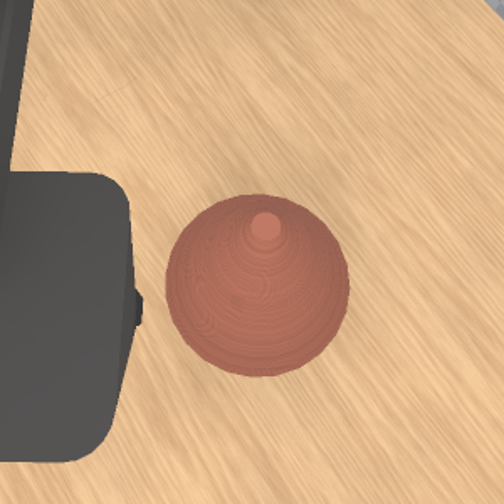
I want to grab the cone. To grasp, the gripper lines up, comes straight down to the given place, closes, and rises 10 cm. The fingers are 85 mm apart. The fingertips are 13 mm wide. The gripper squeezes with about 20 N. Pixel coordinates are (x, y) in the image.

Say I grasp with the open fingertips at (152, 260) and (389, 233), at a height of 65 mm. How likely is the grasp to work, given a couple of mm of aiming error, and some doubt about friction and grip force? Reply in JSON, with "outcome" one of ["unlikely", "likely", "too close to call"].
{"outcome": "likely"}
